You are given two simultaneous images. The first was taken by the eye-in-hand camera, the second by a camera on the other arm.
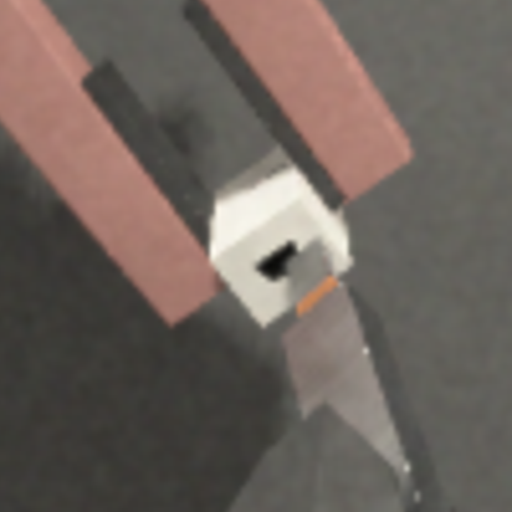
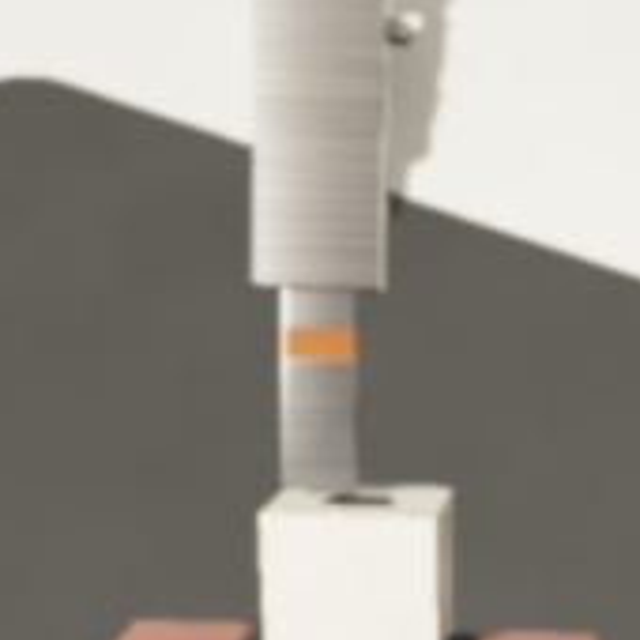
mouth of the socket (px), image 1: x=280, y=263
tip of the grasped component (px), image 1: x=308, y=256
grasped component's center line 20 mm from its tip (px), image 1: x=339, y=357
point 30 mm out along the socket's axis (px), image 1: x=283, y=376
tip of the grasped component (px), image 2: x=320, y=490
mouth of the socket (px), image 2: x=359, y=501
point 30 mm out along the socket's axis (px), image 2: x=348, y=45
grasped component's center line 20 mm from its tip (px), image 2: x=321, y=199
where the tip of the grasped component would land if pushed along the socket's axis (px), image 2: x=320, y=496
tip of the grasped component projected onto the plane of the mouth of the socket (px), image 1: x=308, y=255

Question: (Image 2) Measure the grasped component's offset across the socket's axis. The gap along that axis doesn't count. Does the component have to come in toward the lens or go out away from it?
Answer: in

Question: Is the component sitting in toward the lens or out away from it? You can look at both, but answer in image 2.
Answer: out

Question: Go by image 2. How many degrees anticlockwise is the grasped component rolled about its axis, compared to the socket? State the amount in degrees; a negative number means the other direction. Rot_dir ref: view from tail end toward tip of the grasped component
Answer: 7

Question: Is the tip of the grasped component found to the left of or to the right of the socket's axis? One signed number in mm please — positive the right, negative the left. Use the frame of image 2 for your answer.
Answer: -2.7

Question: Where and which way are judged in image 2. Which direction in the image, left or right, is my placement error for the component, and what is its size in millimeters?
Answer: Left, 2.7 mm

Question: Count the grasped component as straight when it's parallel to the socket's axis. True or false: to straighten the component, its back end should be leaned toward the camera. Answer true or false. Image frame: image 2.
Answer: true

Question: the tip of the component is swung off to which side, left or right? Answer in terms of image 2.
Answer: left

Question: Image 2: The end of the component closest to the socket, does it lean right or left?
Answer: It leans left.

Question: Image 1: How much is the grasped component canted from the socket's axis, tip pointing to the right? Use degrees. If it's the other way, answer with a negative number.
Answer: -7
